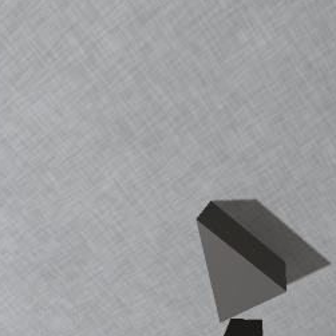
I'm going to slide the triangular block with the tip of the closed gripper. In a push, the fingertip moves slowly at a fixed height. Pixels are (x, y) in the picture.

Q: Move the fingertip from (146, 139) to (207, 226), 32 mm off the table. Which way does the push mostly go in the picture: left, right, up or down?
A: down

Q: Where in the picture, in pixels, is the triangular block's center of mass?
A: (239, 264)

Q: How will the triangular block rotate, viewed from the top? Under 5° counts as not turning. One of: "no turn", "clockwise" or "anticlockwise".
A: no turn
